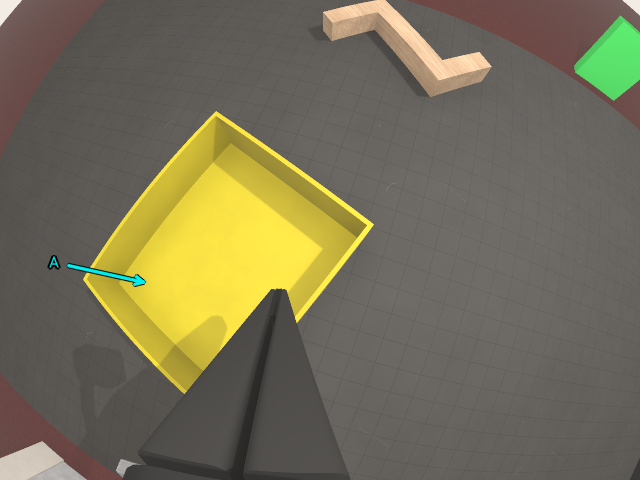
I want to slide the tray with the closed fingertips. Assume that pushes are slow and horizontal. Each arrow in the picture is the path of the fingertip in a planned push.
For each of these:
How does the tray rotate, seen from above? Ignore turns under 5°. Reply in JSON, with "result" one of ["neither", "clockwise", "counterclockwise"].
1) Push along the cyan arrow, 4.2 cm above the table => {"result": "counterclockwise"}
